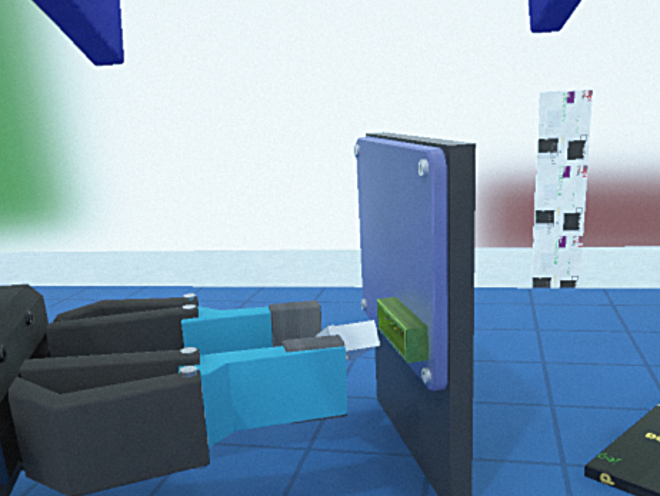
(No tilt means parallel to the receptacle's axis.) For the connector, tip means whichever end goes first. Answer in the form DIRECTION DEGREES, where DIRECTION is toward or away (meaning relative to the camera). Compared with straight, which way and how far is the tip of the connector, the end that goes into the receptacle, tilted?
away 7.0
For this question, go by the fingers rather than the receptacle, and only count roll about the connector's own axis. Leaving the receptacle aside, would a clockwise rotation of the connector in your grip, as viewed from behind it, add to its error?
No
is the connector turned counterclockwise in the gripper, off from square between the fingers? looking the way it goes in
yes
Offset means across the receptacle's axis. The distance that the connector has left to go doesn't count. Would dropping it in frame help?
No
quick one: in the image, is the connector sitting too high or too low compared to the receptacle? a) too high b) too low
b
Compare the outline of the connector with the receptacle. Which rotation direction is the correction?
Clockwise
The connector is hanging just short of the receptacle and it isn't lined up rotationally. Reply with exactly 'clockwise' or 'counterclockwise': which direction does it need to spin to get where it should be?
clockwise
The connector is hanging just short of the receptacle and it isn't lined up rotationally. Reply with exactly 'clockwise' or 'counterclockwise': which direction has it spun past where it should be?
counterclockwise
